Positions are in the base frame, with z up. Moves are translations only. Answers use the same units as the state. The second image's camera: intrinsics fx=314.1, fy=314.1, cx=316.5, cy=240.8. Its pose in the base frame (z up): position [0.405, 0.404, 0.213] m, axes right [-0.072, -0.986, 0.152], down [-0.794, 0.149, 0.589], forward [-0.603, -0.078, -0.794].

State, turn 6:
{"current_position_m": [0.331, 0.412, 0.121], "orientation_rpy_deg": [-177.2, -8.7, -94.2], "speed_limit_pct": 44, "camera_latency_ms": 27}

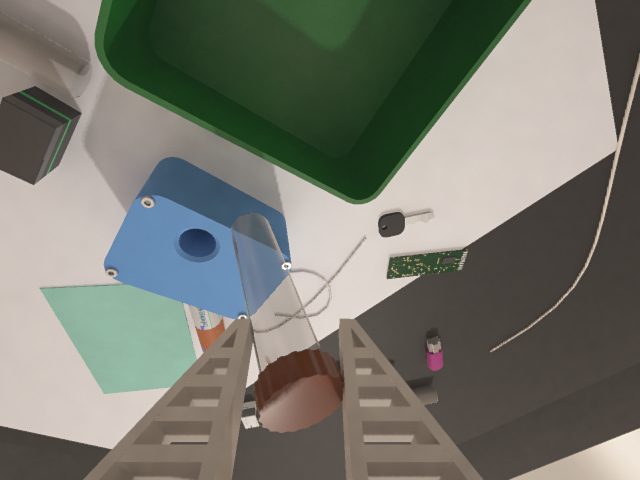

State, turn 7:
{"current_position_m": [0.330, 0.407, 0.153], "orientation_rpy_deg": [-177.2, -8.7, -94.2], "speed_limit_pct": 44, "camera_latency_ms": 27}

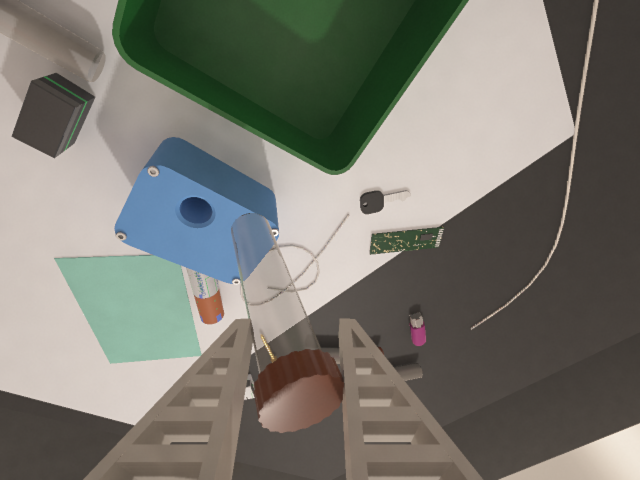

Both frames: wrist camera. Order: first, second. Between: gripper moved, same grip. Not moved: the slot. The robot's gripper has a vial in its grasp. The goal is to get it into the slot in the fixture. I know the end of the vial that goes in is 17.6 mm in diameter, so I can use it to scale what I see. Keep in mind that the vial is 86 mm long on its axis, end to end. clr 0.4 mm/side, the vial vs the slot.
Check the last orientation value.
[-177.2, -8.7, -94.2]
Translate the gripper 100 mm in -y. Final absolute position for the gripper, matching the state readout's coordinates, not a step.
[0.330, 0.307, 0.153]
